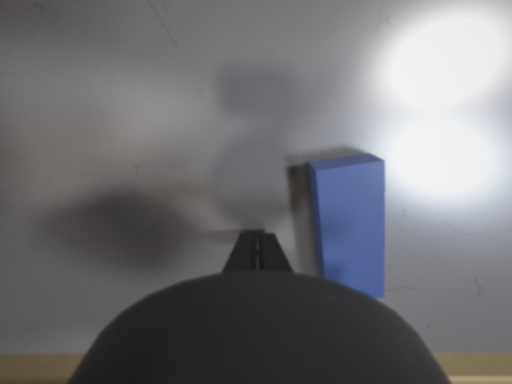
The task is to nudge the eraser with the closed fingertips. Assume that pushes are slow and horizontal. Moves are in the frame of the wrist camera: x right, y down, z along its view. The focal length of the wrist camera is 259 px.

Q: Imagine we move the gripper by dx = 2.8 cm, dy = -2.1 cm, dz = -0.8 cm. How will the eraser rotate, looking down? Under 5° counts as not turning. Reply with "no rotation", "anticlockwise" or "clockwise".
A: clockwise
